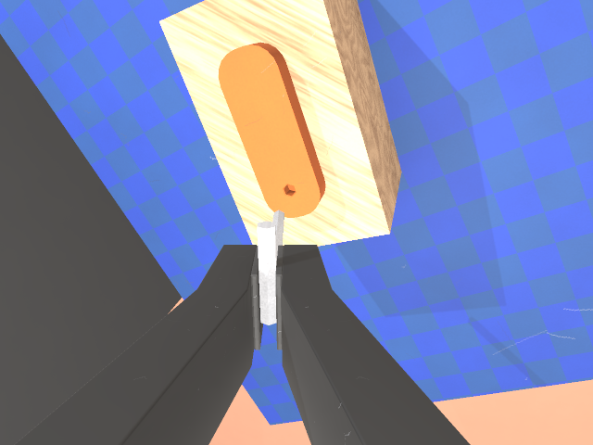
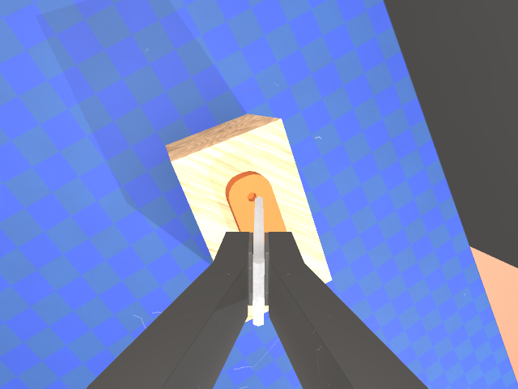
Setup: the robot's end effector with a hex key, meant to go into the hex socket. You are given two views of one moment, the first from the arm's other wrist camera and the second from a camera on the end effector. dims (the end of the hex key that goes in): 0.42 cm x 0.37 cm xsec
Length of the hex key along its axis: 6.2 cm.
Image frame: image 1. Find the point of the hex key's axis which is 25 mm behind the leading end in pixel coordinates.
[275, 245]
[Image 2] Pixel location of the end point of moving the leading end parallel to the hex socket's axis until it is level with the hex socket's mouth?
[250, 192]
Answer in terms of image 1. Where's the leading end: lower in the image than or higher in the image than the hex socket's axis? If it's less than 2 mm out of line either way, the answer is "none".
Lower
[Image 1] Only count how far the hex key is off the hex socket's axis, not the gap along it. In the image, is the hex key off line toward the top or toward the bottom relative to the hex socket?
Toward the bottom
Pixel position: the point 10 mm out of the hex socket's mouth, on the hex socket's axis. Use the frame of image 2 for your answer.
[257, 202]
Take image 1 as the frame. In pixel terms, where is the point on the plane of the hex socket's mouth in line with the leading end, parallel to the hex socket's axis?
[292, 197]
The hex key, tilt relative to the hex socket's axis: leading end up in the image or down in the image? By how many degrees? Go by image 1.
5.4° down
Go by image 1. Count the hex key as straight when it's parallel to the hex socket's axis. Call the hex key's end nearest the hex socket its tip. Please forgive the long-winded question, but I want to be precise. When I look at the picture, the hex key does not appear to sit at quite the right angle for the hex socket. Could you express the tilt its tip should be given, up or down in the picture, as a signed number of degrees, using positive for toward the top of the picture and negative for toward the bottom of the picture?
+5.4°
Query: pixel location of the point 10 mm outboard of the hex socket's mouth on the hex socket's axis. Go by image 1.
[281, 201]
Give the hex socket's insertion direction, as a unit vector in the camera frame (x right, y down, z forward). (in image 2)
[-0.27, -0.24, 0.93]
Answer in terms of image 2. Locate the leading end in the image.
[259, 200]
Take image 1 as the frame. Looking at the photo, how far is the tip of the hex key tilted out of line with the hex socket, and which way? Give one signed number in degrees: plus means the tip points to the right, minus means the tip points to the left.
-15.8°
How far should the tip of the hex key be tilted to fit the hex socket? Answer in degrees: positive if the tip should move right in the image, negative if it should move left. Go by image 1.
+15.8°
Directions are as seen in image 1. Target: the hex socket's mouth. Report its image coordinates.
[289, 190]
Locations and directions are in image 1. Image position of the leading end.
[279, 215]
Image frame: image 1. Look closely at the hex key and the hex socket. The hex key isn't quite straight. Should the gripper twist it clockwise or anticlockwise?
anticlockwise
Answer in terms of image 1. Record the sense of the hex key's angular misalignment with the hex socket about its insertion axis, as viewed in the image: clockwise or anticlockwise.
clockwise
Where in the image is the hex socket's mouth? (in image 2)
[252, 197]
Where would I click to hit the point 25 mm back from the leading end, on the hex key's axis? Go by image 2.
[258, 221]
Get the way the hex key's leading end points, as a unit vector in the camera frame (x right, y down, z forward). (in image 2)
[0.00, -0.33, 0.94]
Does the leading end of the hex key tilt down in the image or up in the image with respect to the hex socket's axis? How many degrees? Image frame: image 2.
5.3° up
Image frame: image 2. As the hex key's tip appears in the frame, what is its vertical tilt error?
Tip tilted up
